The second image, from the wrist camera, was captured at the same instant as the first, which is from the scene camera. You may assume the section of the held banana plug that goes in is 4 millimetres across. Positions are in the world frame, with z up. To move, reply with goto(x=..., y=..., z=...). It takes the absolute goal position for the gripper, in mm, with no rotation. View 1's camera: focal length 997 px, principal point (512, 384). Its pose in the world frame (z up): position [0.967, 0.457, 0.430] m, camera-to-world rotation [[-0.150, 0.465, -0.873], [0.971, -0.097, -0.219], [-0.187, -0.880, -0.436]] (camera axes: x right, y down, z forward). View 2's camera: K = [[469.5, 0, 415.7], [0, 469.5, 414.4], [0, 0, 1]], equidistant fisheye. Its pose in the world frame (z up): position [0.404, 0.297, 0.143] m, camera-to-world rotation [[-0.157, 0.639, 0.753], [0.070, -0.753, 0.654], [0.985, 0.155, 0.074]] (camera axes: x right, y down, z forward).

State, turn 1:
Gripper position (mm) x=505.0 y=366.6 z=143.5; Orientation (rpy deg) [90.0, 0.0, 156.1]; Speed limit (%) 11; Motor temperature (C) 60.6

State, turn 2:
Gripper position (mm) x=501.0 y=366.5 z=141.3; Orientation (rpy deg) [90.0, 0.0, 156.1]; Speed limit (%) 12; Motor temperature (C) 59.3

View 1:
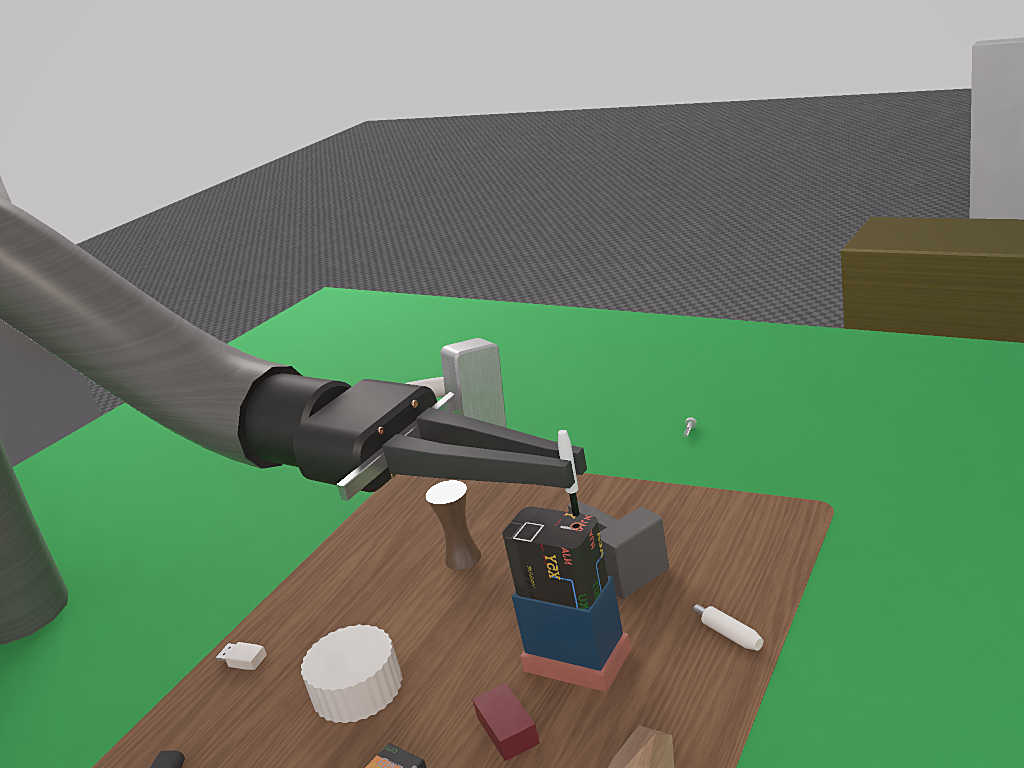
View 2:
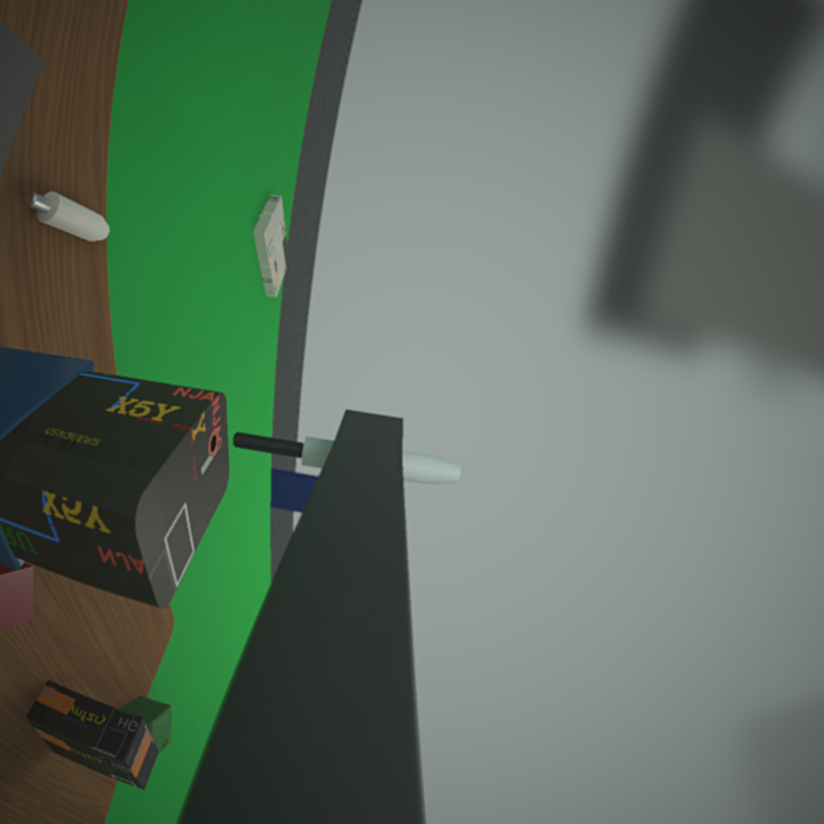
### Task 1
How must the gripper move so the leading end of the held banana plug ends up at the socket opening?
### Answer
goto(x=503.2, y=365.6, z=135.5)

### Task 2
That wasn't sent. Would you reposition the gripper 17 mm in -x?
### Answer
goto(x=484.0, y=366.5, z=141.3)
